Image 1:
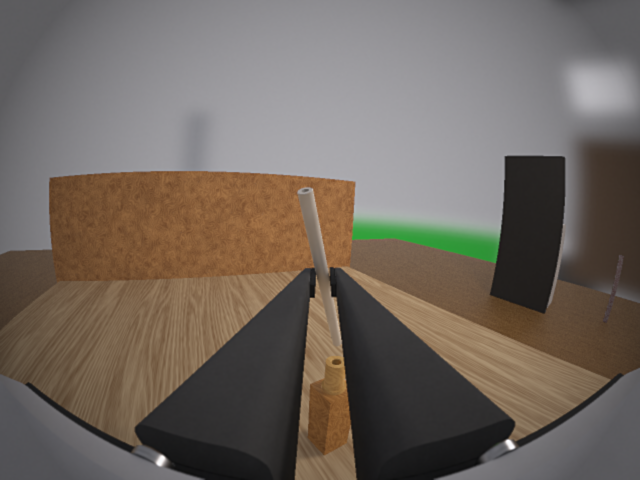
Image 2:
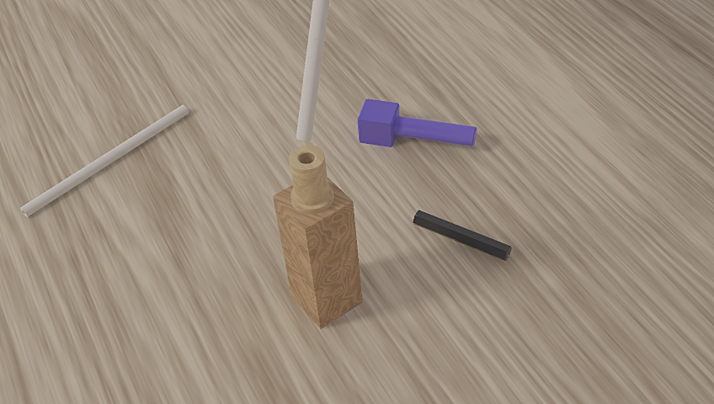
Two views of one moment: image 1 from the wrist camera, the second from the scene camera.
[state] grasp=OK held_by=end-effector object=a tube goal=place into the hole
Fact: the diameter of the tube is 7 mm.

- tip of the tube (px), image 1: [337, 342]
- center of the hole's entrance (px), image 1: [336, 361]
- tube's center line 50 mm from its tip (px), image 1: [328, 302]
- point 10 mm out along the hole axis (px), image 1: [337, 351]
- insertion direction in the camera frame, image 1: [-0.05, 0.99, 0.16]
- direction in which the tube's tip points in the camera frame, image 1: [0.16, 0.80, 0.58]
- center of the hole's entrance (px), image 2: [306, 157]
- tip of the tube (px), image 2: [303, 138]
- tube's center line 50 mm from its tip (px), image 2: [318, 26]
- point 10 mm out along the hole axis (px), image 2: [304, 141]
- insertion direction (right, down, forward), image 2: [0.06, 0.68, 0.73]
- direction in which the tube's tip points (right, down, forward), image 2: [-0.14, 0.93, 0.33]
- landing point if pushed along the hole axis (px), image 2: [307, 163]
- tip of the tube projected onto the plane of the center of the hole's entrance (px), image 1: [335, 358]
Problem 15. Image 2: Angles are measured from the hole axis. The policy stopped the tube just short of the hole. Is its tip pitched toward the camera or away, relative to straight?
Its tip is pitched toward the camera.
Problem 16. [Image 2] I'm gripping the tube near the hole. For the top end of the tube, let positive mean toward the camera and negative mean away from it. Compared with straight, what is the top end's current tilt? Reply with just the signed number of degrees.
-26
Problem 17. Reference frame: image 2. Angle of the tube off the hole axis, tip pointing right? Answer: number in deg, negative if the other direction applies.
-15
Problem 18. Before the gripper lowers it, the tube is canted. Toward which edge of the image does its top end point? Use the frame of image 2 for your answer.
Right
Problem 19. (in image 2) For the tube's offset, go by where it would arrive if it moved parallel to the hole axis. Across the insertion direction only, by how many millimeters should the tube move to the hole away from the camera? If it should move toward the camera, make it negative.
+4 mm
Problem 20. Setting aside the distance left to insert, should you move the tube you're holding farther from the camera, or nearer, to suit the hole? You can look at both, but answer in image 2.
Farther
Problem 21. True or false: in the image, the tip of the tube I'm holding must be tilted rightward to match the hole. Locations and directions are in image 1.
False
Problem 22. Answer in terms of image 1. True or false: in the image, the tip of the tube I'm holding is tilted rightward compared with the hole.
True
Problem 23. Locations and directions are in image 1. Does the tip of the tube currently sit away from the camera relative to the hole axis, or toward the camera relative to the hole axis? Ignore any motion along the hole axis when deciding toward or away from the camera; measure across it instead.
away
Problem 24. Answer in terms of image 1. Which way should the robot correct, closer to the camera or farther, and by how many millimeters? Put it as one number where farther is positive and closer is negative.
-4 mm
